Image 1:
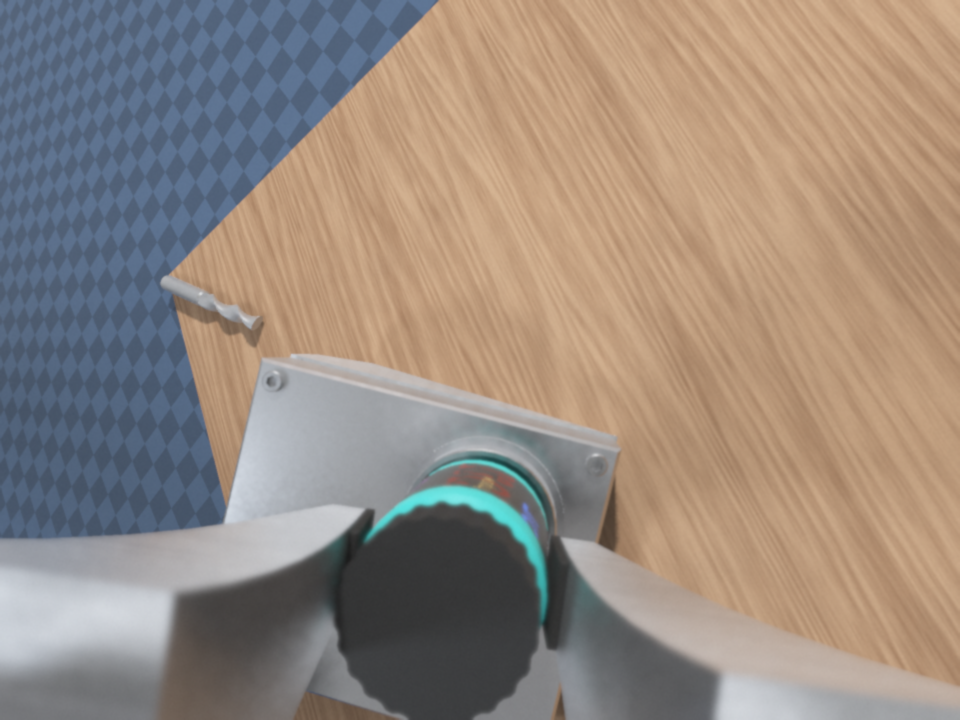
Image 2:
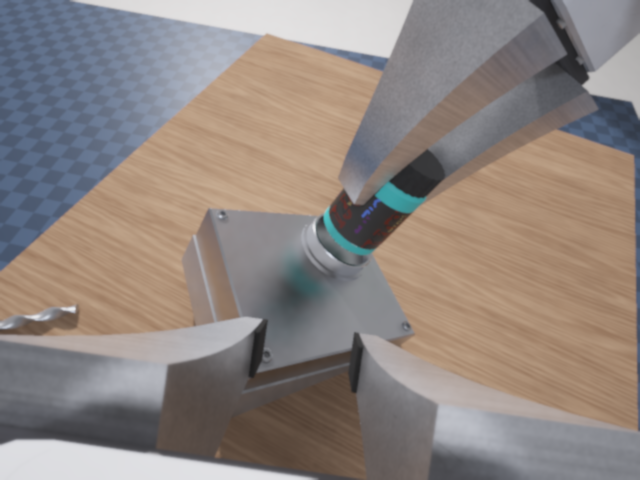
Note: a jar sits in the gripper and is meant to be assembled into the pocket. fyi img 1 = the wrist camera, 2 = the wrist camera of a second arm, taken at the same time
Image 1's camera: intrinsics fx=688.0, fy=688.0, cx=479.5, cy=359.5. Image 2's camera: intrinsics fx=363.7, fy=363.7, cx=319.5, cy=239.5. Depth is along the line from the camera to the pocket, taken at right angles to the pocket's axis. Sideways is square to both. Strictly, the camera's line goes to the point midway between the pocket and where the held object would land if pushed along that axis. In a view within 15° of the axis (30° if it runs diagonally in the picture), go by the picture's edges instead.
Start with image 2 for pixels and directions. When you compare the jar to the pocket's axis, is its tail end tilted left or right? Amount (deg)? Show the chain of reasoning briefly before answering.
Leading end at (349, 231)
50 mm back along its center line: (406, 167)
If it were straight, that would be at (406, 167)
The difference has a component of 0.2 px left
At about 2.08 px/mm, that's 0.2 / 2.08 = 0.1 mm
Its tail end leans asin(0.1 / 50) = 0° that way
So: 0°
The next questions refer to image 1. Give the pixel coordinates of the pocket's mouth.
(477, 527)
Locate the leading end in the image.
(475, 531)
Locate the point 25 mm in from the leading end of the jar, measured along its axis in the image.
(461, 560)
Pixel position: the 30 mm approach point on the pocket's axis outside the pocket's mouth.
(461, 562)
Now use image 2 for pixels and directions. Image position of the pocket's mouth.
(344, 238)
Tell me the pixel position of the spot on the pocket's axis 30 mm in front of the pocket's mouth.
(375, 203)
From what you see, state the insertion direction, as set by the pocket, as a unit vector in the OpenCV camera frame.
[-0.50, 0.60, 0.62]
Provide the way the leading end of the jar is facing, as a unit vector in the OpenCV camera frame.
[-0.50, 0.61, 0.62]
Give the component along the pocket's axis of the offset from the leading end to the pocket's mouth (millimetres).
5.6
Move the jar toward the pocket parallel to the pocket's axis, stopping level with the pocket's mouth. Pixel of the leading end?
(343, 237)
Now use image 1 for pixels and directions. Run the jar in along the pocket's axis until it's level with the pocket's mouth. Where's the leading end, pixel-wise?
(477, 525)
